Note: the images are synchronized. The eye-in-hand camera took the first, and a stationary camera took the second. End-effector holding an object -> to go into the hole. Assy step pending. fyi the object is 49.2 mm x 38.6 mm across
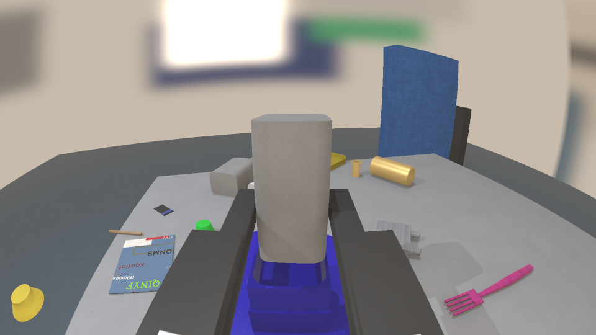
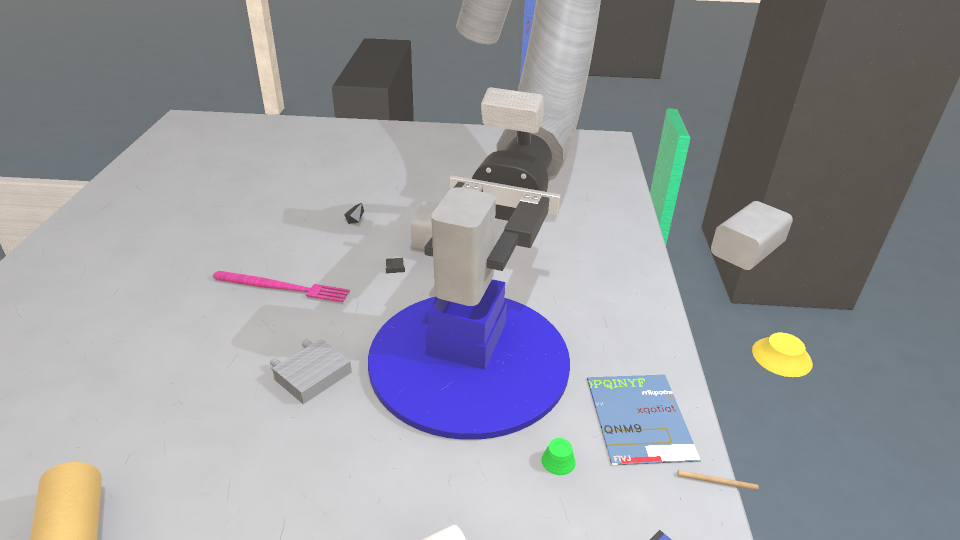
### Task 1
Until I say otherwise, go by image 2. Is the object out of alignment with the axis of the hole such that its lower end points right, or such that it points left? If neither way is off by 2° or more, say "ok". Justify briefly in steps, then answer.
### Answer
Lower end at [464, 283]
50 mm back along its center line: [464, 235]
If it were straight, that would be at [465, 233]
The difference has a component of 1.1 px left
At about 1.26 px/mm, that's 1.1 / 1.26 = 0.9 mm
Its upper end leans asin(0.9 / 50) = 1° that way, so its lower end points right
Answer: ok
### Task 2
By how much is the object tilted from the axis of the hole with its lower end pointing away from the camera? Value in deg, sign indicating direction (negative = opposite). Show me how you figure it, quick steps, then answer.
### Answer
Lower end at [464, 283]
50 mm back along its center line: [464, 235]
If it were straight, that would be at [465, 233]
The difference has a component of 1.9 px toward the camera
At about 0.69 px/mm, that's 1.9 / 0.69 = 2.8 mm
Its upper end leans asin(2.8 / 50) = 3° that way, so its lower end points away from the camera
Answer: +3
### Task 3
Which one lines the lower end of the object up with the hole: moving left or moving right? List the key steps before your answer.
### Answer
Lower end at [464, 283], hole at [467, 296]
Gap along the axis ≈ 13.4 mm
Pushed straight in, it lands at [464, 296]
Its miss has a component of 3.4 px left
Scale that way ≈ 1.18 px/mm
Offset = 3.4 / 1.18 = 2.9 mm
Answer: right
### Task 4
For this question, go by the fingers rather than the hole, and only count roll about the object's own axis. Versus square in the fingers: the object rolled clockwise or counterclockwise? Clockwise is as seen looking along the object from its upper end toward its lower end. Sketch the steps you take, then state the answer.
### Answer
Across its lower end, its midline runs from [443, 278] to [486, 289]
Square in the fingers, that would run from [443, 279] to [486, 288]
So it's rolled about 2° clockwise
Answer: clockwise
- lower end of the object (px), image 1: [293, 239]
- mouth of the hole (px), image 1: [290, 256]
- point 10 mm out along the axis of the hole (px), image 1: [289, 244]
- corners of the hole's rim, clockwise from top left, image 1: [262, 232], [320, 232], [327, 285], [250, 285]
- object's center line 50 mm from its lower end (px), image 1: [293, 164]
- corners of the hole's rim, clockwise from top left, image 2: [453, 272], [502, 282], [483, 321], [431, 310]
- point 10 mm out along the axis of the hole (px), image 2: [468, 286]
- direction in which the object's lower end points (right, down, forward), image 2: [-0.01, 0.78, 0.63]
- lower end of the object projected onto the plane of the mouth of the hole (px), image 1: [293, 254]
